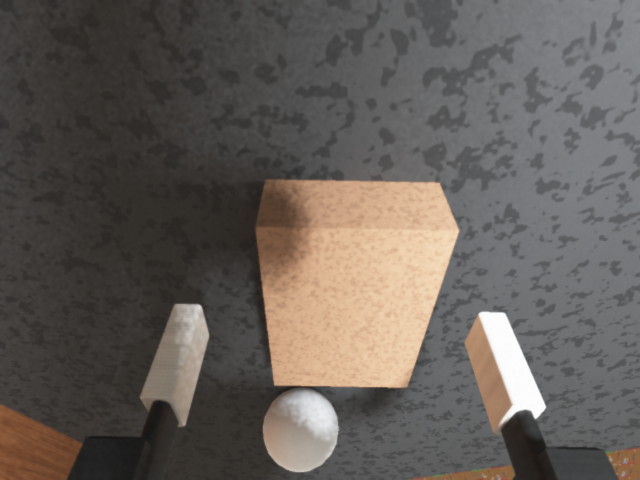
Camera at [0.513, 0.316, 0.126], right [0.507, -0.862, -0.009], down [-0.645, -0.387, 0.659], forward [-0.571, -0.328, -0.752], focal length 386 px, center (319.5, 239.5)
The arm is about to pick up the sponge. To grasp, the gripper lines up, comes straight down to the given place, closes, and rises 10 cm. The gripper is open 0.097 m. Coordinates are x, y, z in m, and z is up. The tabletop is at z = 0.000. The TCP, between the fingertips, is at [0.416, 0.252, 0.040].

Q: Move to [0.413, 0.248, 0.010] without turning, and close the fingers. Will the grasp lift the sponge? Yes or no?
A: Yes

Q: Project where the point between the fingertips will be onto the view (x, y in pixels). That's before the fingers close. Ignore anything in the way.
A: [340, 274]

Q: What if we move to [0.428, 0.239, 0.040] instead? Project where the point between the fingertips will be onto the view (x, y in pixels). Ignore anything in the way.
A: [387, 318]

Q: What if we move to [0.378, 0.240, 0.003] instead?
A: [317, 310]

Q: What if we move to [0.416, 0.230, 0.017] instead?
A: [381, 296]

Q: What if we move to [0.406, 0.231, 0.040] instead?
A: [370, 354]

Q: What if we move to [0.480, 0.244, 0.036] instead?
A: [480, 205]
